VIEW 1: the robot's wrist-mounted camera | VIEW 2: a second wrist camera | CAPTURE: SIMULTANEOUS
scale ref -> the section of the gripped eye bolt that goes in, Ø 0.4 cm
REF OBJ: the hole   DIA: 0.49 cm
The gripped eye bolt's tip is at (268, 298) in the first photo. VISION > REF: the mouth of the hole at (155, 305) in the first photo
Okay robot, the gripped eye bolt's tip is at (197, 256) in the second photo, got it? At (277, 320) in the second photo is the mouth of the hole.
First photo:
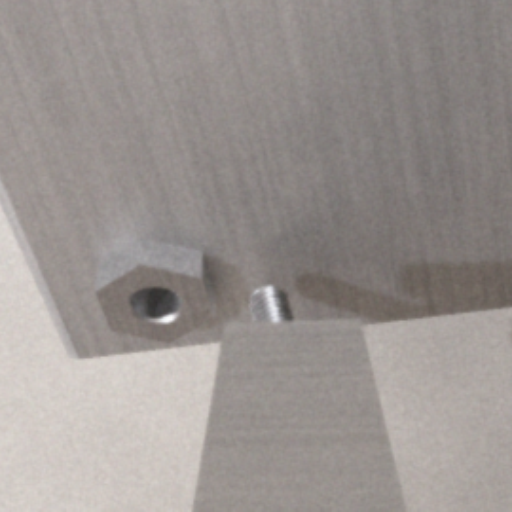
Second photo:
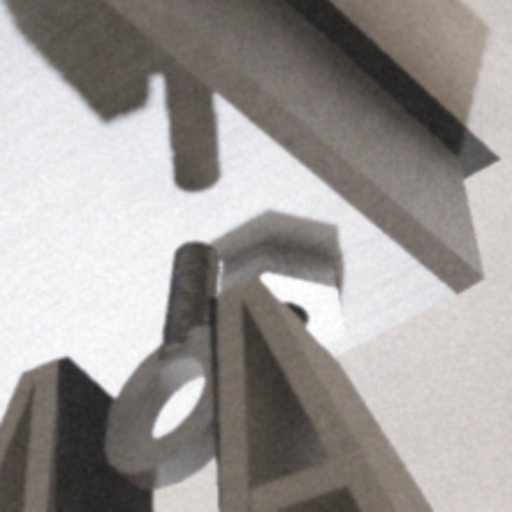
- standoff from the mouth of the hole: 0.5 mm
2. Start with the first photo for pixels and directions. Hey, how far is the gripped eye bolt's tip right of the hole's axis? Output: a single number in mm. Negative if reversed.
11.0
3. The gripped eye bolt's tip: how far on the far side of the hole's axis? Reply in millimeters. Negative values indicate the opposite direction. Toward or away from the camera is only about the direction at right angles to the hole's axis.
-1.9
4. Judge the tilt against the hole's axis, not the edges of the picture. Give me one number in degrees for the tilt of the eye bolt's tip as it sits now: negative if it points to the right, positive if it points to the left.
+9.3°
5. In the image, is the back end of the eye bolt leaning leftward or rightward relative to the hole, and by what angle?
Rightward, 9.3°
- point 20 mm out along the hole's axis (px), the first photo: (142, 487)
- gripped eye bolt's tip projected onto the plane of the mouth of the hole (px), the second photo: (197, 252)
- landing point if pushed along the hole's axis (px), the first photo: (268, 295)
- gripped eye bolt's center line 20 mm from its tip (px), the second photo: (171, 459)
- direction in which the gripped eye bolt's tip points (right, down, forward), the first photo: [-0.16, -0.58, 0.79]
